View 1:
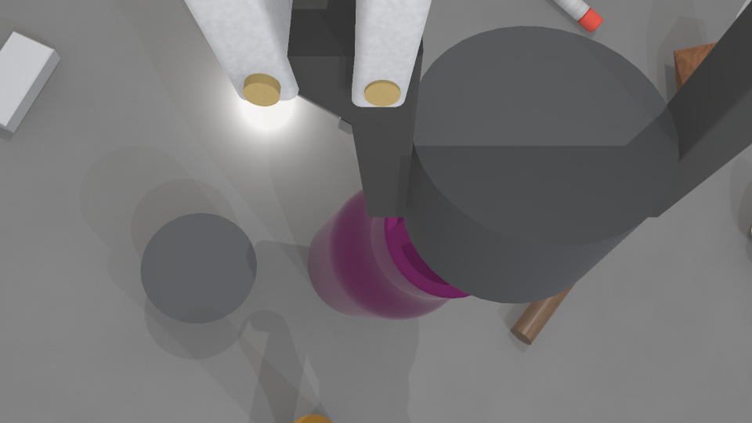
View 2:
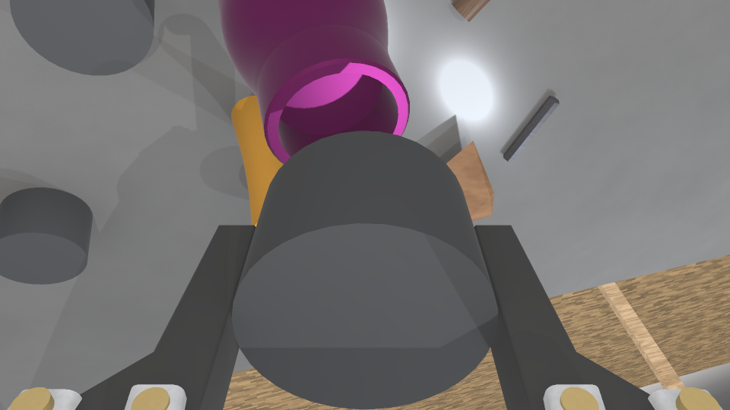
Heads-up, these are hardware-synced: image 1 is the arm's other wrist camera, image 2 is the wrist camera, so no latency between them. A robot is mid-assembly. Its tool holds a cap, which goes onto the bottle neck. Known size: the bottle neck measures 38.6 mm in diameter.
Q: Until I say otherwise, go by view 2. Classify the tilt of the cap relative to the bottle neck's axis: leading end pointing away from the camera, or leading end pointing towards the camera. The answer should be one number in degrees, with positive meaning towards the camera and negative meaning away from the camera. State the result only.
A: -19
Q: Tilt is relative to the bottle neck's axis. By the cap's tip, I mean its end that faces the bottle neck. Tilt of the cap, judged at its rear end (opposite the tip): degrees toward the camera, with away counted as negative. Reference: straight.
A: 19°
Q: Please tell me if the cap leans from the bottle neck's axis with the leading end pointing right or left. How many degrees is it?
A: 10° right
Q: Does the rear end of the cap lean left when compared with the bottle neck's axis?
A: Yes
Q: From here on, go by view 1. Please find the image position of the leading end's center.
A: [502, 206]
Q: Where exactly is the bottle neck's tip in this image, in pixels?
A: [451, 228]
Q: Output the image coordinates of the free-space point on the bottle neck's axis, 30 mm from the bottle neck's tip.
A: [503, 209]
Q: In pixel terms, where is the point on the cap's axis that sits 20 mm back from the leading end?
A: [526, 157]
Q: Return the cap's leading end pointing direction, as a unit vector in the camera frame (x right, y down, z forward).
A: [0.00, 0.44, 0.90]
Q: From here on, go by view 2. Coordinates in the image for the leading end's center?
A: [364, 222]
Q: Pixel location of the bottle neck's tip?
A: [339, 125]
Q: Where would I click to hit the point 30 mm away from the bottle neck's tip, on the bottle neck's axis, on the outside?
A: [369, 211]
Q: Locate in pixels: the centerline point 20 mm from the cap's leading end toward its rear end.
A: [364, 285]
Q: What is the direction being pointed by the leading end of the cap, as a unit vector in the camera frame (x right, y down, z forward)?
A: [0.00, -0.56, 0.83]
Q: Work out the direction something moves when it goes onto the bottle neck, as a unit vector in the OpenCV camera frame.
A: [-0.25, -0.74, 0.63]
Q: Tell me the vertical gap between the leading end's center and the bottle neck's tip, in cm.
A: 3.27
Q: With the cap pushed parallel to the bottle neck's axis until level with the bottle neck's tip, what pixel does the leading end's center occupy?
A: [333, 126]
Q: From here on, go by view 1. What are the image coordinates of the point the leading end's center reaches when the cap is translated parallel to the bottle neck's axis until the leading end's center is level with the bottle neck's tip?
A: [445, 228]
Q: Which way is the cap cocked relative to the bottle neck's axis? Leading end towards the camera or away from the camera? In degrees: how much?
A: 8° away
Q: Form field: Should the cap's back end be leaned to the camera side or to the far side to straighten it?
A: The back end should be leaned 8° to the far side.
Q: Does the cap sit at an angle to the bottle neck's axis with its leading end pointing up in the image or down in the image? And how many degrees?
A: 20° down
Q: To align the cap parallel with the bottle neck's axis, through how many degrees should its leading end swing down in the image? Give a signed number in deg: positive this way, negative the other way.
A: -20
